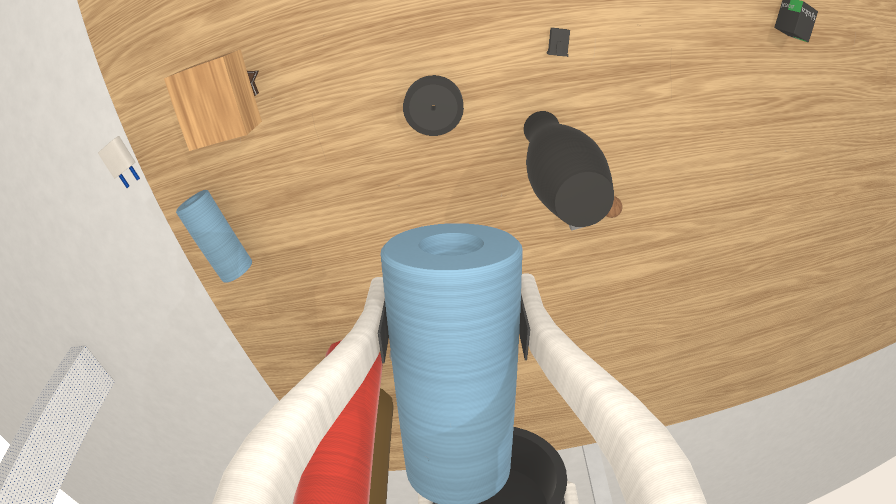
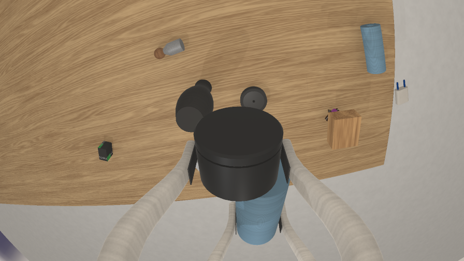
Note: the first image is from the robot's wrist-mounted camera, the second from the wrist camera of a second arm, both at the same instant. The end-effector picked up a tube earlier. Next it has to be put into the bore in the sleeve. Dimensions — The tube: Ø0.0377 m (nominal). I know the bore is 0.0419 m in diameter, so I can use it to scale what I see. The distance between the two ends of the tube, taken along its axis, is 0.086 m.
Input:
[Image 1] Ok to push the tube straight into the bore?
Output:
Not yet. Swing the tube's rear end 7° to the near side, pivoting on its tip. Move the tube 15.6 mm right. Then guide it straight in.
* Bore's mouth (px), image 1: (500, 475)
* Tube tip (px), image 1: (458, 466)
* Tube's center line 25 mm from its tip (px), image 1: (456, 416)
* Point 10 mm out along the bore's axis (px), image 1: (502, 460)
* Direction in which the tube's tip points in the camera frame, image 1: [0.03, 0.93, 0.36]
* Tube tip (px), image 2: (262, 173)
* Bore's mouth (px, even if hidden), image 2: (239, 170)
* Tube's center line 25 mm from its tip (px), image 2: (260, 193)
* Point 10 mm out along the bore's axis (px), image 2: (239, 181)
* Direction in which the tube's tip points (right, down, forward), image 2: [-0.04, -0.75, -0.66]
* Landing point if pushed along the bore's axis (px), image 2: (262, 168)
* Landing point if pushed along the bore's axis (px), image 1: (458, 473)

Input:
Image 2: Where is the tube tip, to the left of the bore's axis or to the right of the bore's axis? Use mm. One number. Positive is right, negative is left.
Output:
15.3

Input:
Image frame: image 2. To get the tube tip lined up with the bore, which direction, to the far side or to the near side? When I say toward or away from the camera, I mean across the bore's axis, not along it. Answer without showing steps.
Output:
Near side

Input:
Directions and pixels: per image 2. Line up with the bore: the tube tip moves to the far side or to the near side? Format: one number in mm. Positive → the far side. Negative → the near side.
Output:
-2.9
